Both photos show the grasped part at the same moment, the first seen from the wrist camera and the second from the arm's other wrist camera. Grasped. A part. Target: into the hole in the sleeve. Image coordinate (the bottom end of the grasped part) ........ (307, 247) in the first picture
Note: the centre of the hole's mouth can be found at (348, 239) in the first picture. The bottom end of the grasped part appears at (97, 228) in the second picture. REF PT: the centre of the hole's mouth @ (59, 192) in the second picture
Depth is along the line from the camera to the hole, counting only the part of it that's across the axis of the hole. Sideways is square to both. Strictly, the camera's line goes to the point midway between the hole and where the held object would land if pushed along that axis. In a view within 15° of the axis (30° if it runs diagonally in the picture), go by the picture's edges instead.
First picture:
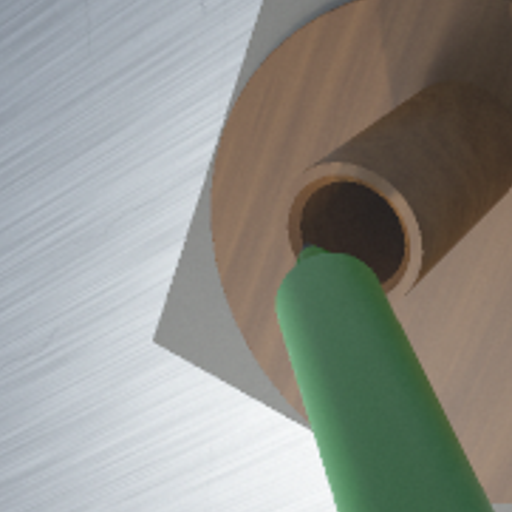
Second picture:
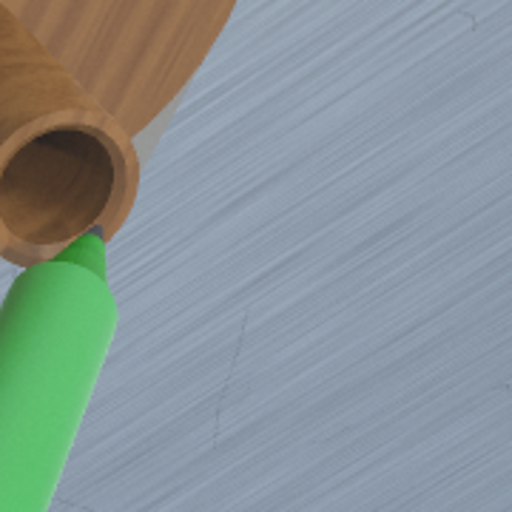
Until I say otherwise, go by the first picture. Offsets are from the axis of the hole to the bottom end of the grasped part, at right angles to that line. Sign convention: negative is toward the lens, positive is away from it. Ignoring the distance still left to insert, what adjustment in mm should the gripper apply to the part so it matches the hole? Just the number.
-1

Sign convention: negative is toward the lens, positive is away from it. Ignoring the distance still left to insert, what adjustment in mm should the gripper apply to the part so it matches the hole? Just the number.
-1

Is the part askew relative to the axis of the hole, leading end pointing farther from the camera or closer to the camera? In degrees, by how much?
27° farther

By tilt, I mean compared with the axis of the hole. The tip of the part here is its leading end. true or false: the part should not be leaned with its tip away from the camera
true

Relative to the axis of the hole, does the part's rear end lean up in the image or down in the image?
Down

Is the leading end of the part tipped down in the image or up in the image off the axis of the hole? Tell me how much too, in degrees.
20° up

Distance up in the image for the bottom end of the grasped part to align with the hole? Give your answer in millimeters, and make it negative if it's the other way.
-3

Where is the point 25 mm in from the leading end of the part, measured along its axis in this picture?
(335, 316)

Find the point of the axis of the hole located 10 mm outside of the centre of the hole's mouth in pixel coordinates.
(317, 264)

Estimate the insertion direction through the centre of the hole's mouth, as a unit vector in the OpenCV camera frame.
[0.26, -0.44, 0.86]

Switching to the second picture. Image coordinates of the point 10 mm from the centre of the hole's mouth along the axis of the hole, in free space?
(87, 227)

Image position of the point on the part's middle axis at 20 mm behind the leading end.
(62, 309)

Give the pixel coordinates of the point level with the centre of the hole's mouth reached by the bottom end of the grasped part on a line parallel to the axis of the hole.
(75, 201)

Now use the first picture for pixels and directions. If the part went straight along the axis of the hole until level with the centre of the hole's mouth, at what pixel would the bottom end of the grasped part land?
(332, 227)
